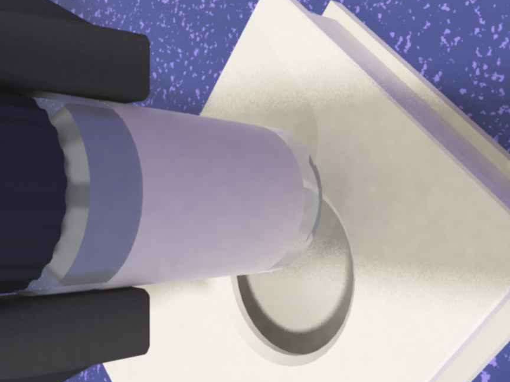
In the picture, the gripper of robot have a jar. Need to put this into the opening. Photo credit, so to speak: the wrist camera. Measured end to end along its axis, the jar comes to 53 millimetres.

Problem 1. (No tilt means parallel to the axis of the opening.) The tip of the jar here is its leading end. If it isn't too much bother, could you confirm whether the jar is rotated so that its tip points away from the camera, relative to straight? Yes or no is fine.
Yes
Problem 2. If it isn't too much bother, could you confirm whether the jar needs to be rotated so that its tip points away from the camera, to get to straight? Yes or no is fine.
No
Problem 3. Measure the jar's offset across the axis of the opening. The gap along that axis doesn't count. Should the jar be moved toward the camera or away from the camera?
away from the camera
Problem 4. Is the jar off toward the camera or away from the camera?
toward the camera
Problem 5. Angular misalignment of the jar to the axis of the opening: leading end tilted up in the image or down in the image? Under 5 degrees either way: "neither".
neither
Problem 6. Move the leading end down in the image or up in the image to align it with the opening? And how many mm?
Down, 11 mm
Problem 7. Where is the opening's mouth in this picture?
[280, 269]
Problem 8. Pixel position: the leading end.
[272, 199]
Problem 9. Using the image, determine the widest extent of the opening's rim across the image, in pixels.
174 px
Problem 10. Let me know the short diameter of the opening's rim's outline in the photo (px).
122 px
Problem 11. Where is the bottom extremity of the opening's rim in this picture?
[285, 357]
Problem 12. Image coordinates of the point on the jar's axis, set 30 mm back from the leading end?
[99, 194]
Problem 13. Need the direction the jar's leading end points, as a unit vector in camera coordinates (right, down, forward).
[0.60, 0.03, 0.80]
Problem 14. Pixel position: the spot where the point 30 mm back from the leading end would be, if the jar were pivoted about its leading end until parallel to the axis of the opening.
[82, 202]
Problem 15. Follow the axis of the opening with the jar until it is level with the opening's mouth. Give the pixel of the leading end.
[312, 199]
